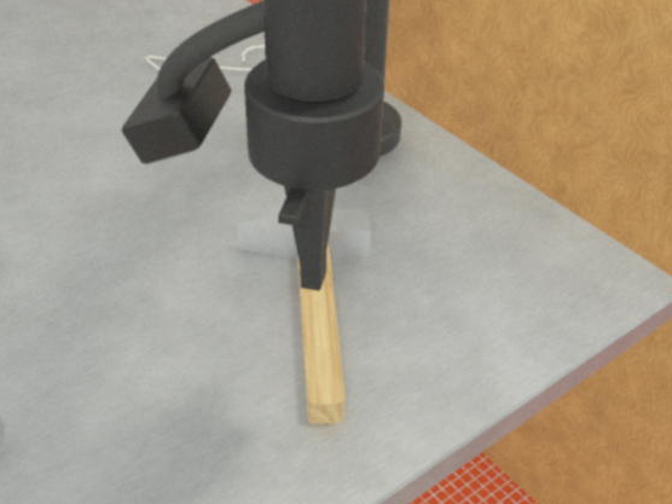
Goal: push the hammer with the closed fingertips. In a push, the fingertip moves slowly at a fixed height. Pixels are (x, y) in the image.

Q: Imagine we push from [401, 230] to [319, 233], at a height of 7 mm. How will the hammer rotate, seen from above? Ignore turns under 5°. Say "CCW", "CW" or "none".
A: CCW
